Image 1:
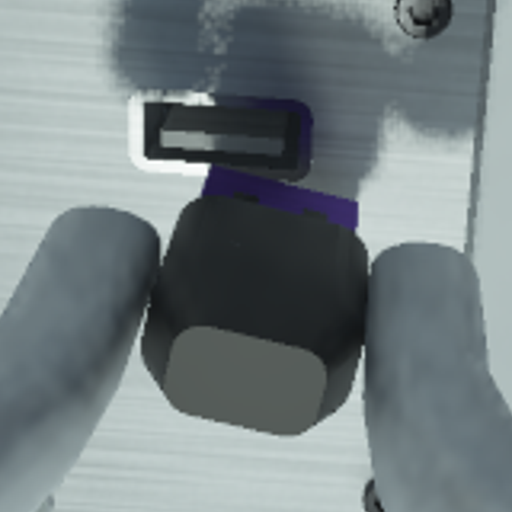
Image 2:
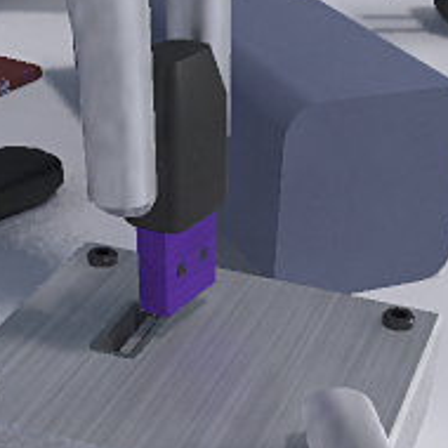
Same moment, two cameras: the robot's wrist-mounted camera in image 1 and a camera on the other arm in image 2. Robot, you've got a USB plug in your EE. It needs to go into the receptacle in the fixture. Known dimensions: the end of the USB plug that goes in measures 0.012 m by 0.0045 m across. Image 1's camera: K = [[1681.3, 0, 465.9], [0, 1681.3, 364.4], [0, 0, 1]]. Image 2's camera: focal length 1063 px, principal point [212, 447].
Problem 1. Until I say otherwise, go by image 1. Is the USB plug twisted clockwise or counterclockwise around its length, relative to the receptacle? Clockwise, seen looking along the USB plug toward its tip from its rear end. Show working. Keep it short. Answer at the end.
Across its tip, its midline runs from [203, 189] to [353, 226]
Matched to the receptacle, that would run from [202, 203] to [355, 213]
So it's rolled about 11° clockwise
So: clockwise

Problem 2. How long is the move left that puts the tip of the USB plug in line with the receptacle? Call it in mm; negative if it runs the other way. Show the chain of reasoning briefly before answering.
Tip at [279, 208], receptacle at [221, 135]
Gap along the axis ≈ 3.1 mm
Pushed straight in, it lands at [282, 193]
Its miss has a component of 75.4 px right
Scale that way ≈ 12.71 px/mm
Offset = 75.4 / 12.71 = 5.9 mm
So: 5.9

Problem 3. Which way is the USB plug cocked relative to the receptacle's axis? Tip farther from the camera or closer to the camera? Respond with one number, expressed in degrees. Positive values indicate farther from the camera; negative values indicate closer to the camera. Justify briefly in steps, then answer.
Tip at [279, 208]
30 mm back along its center line: [247, 370]
If it were straight, that would be at [235, 389]
The difference has a component of 21.0 px closer to the camera
At about 13.99 px/mm, that's 21.0 / 13.99 = 1.5 mm
Its rear end leans asin(1.5 / 30) = 3° that way, so its tip points farther from the camera
So: 3

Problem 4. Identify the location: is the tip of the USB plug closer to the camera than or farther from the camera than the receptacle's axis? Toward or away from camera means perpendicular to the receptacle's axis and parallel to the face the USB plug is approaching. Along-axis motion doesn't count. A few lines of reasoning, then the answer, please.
Image 1: tip at [279, 208], receptacle at [221, 135]
Image 2: tip at [178, 296], receptacle at [132, 327]
Let g be the gap along the axis, d the offset away from image 1's camera, and s the offset to the right in image 1
s ≈ 5.9 mm
In image 1 it looks 3.8 mm out along the axis: 0.36 g + 0.93 d - 0.06 s = 3.8
In image 2 it looks 4.0 mm out along the axis: 0.85 g - 0.32 d + 0.41 s = 4.0
Solving: g = 3.1 mm, d = 3.3 mm
So: farther

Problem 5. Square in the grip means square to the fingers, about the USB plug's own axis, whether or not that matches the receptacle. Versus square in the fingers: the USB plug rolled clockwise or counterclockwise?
clockwise

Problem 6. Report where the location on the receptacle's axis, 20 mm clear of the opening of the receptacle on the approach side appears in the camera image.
[185, 235]

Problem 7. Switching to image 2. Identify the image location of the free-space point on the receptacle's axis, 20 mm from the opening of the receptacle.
[129, 185]

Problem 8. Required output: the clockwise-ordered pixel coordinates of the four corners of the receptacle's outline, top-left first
[134, 302], [168, 309], [130, 355], [95, 347]

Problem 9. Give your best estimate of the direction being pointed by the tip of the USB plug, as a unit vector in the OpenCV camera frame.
[0.01, 0.81, 0.58]

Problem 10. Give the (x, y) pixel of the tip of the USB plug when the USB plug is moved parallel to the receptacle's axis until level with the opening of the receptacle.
[178, 316]
